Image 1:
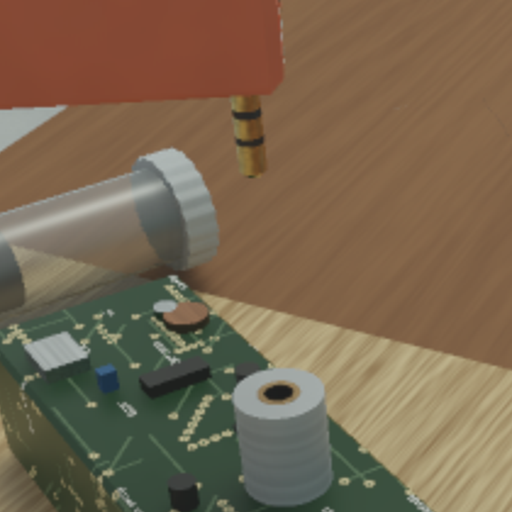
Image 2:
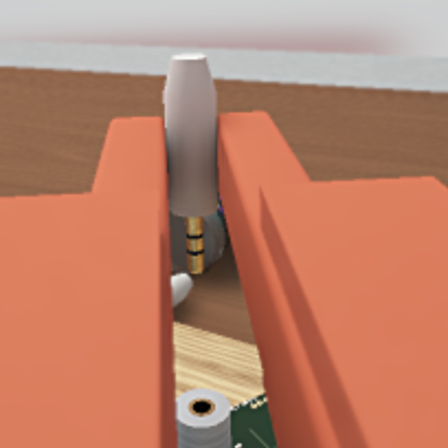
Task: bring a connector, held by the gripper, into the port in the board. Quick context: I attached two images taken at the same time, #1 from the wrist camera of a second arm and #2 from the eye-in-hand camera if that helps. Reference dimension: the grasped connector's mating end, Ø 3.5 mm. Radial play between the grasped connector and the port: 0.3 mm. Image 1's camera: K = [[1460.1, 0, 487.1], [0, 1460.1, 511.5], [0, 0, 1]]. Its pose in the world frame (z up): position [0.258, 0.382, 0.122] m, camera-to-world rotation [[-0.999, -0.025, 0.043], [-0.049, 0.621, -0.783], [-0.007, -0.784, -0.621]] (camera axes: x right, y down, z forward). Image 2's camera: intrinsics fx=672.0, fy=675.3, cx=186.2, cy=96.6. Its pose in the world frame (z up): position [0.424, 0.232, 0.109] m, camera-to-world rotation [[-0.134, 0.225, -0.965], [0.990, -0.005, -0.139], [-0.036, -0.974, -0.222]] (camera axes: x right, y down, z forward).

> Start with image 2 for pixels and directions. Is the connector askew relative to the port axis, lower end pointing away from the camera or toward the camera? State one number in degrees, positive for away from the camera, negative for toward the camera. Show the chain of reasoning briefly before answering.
Lower end at (196, 270)
30 mm back along its center line: (191, 131)
If it were straight, that would be at (191, 131)
The difference has a component of 0.0 px away from the camera
At about 1.37 px/mm, that's 0.0 / 1.37 = 0.0 mm
Its upper end leans asin(0.0 / 30) = 0° that way
Answer: 0
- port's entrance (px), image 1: (278, 392)
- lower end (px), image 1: (253, 173)
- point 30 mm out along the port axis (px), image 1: (255, 193)
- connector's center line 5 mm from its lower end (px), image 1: (249, 135)
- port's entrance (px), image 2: (201, 407)
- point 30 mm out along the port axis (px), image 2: (197, 282)
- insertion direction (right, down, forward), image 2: [0.04, 0.97, 0.22]
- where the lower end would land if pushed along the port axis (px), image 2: (201, 407)
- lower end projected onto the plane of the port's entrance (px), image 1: (278, 392)
